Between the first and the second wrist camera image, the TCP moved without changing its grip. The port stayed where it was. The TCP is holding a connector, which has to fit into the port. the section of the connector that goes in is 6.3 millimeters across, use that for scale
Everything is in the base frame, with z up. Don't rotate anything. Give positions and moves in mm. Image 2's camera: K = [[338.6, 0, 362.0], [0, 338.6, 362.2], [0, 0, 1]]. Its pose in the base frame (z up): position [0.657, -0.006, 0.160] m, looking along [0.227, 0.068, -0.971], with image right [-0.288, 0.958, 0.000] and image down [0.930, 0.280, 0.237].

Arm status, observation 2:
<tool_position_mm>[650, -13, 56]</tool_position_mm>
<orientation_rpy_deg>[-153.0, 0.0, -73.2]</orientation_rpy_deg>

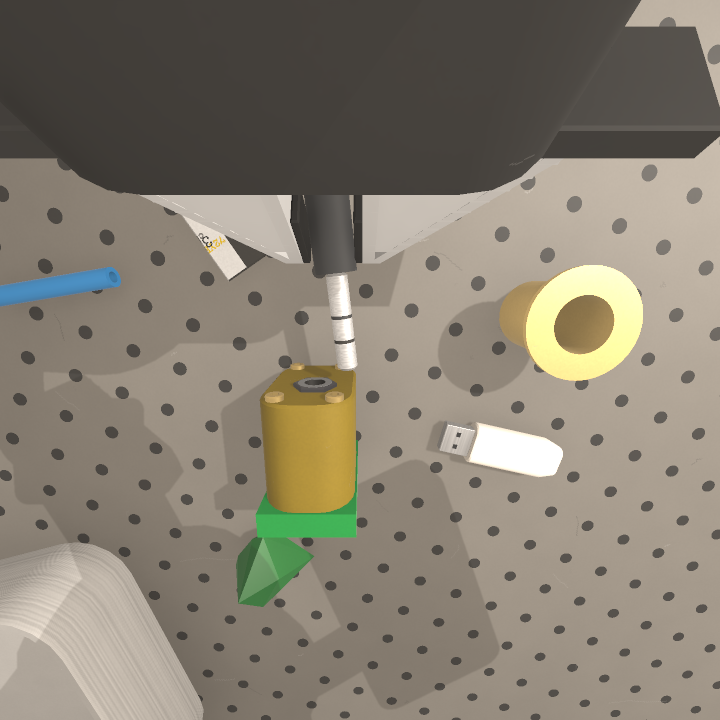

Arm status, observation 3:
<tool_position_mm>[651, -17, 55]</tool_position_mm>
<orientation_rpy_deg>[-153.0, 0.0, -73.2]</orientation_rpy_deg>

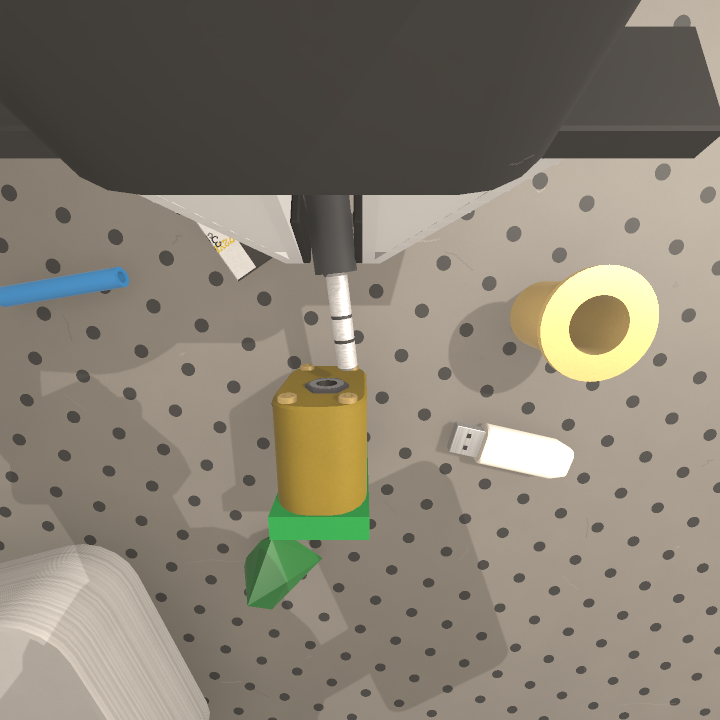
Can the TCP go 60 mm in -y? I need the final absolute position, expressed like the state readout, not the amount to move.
[651, -77, 55]
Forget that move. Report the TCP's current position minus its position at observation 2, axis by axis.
[1, -4, -1]
